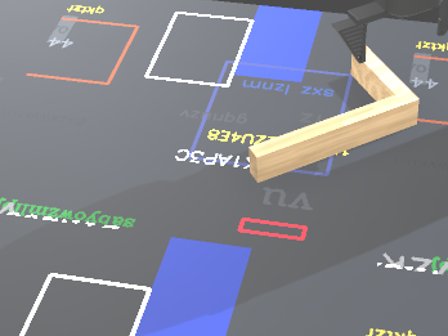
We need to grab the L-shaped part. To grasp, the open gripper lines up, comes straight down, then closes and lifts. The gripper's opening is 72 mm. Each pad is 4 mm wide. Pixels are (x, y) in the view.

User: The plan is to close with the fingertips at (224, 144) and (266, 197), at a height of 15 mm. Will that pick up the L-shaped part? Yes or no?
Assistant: No
